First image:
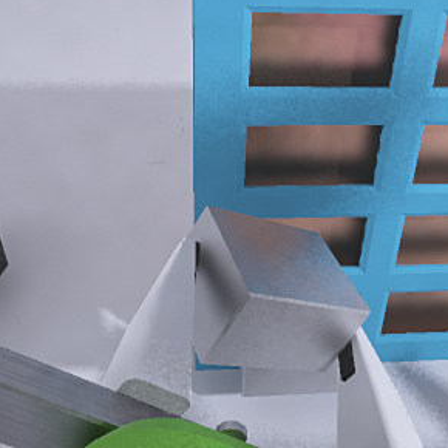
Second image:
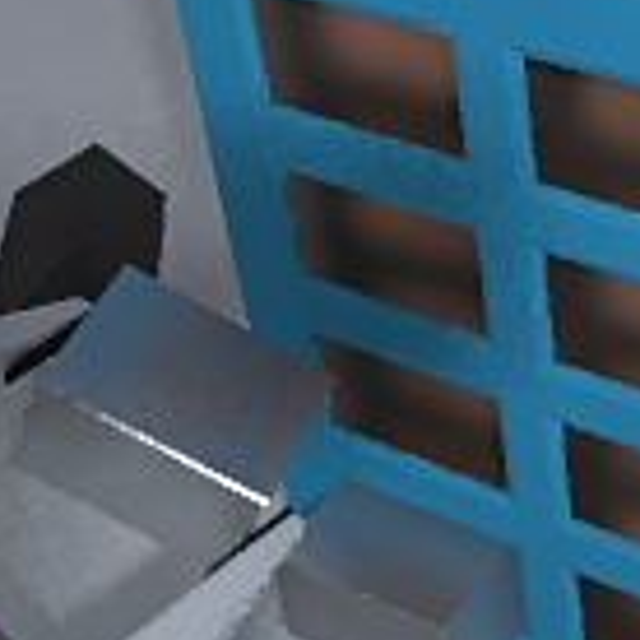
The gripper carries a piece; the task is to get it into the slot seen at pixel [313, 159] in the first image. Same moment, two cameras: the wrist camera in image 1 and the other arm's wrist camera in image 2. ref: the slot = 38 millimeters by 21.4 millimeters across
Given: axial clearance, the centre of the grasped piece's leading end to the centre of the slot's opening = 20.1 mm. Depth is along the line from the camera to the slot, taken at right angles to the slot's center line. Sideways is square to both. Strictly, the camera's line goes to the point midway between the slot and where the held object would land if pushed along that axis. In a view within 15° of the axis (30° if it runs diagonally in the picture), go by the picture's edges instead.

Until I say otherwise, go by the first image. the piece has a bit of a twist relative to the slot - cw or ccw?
cw
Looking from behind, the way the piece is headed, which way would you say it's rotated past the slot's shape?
Clockwise.
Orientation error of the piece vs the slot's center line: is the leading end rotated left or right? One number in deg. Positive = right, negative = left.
-17
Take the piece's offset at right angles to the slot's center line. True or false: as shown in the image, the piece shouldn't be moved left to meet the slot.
True
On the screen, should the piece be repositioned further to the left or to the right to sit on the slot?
It should be repositioned further to the right.
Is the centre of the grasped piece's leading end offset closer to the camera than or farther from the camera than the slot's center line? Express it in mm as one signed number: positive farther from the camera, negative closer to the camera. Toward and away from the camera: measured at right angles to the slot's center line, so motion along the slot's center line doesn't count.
+9.5
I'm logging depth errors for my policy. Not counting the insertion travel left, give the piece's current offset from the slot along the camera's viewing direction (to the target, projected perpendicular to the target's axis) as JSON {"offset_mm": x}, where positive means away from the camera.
{"offset_mm": 9.5}
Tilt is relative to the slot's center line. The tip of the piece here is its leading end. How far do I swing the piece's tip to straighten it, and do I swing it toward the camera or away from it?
4°, away from the camera
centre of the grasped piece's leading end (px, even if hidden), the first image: (245, 248)
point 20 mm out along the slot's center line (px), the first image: (325, 206)
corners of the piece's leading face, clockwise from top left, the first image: (207, 206), (314, 232), (278, 284), (168, 265)
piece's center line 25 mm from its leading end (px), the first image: (284, 324)
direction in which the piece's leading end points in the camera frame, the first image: [-0.39, -0.47, 0.79]
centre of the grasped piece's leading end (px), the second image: (214, 359)
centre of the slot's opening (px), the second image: (380, 257)
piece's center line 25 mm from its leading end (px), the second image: (145, 466)
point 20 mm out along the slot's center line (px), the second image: (297, 327)
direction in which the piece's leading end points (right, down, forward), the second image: [0.21, -0.58, 0.79]
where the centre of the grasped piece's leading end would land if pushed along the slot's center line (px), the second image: (296, 290)
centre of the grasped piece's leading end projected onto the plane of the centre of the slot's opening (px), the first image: (241, 197)
